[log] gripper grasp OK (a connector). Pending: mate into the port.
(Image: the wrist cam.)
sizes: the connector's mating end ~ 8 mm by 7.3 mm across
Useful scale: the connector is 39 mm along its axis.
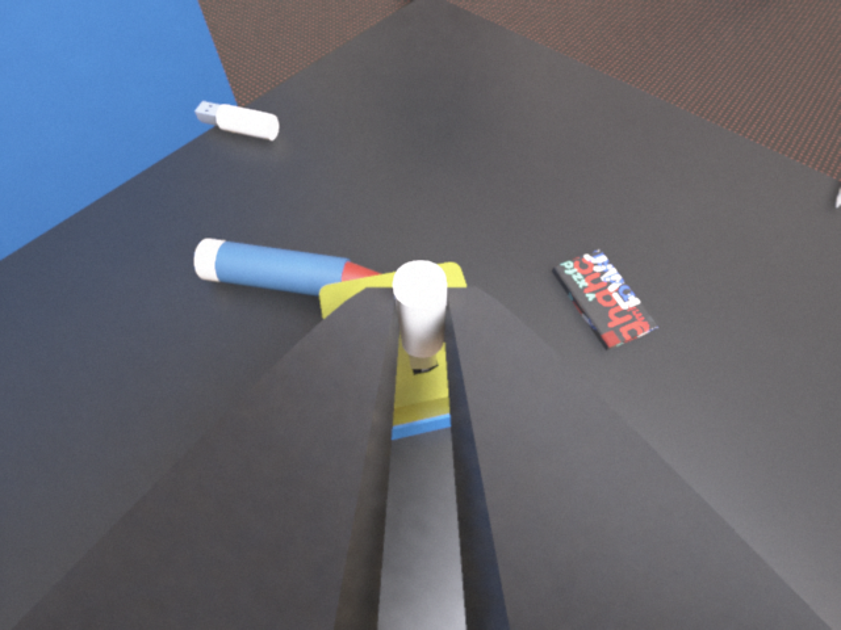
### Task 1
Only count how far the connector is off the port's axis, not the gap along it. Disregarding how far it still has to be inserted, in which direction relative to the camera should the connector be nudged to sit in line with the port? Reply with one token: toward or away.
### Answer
away
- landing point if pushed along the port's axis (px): [423, 366]
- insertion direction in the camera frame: [-0.02, 0.48, 0.88]
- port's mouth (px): [423, 359]
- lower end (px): [423, 356]
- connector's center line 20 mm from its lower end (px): [422, 324]
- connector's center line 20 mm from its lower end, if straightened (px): [426, 323]
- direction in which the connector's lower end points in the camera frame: [0.03, 0.47, 0.88]
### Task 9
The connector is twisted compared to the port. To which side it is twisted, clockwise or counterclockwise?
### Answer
Clockwise
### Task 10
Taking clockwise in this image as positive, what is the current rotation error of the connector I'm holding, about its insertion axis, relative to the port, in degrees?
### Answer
+13°
